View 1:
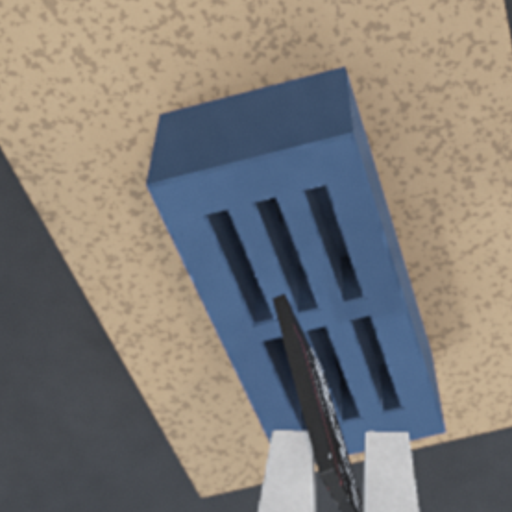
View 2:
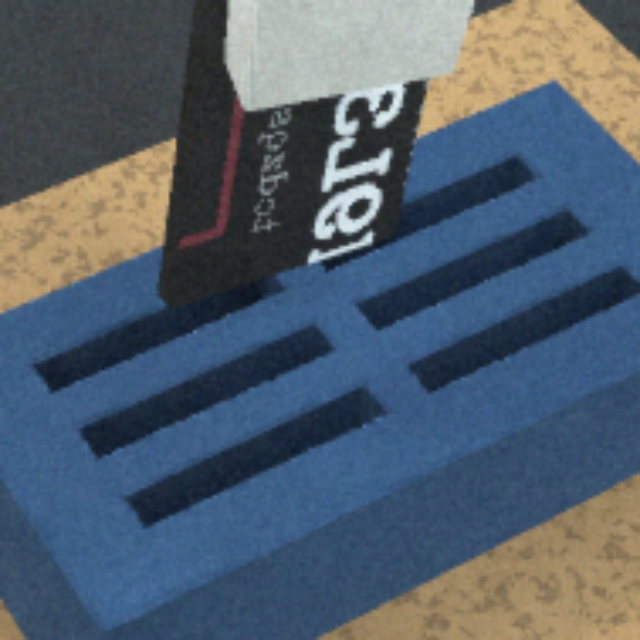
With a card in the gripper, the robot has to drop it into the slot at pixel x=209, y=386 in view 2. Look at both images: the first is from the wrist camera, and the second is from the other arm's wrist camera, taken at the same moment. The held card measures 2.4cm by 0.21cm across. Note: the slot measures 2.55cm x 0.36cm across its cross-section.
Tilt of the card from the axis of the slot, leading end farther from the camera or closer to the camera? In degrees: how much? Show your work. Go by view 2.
If it were straight, the card would be seen about 41° from end-on
It's seen about 54° from end-on
Its back end leans 54 - 41 = 13° farther from the camera, so its leading end points closer to the camera
So: Closer, 13°
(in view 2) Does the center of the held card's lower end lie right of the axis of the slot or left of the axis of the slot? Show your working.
Leading end at (278, 266), slot at (209, 386)
Gap along the axis ≈ 13.5 mm
Pushed straight in, it lands at (264, 360)
Its miss has a component of 51.0 px right
Scale that way ≈ 10.92 px/mm
Offset = 51.0 / 10.92 = 4.7 mm
So: Right
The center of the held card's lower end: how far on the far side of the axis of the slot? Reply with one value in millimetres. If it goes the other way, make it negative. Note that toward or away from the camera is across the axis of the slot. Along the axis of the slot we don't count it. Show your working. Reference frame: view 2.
View 2: leading end at (278, 266), slot at (209, 386)
View 1: leading end at (300, 339), slot at (288, 259)
Let g be the gap along the axis, d the offset away from view 2's camera, and s the offset to the right in view 2
s ≈ 4.7 mm
In view 2 it looks 11.1 mm out along the axis: 0.6 g + 0.8 d - 0.02 s = 11.1
In view 1 it looks 1.8 mm across the axis (right is positive): 0.93 d - 0.38 s = 1.8
Solving: g = 13.5 mm, d = 3.9 mm
So: +3.9
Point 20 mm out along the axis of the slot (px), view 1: (289, 341)
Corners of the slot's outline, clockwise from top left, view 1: (254, 204), (276, 198), (318, 309), (299, 314)
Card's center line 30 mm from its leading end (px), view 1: (345, 500)
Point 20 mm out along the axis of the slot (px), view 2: (226, 243)
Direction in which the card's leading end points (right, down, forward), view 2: [-0.08, 0.77, 0.63]
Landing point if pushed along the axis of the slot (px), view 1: (298, 284)
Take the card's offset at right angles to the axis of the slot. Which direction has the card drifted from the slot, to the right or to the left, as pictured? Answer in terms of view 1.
It has drifted to the right.
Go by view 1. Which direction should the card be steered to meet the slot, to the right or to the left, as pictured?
It should be steered to the left.
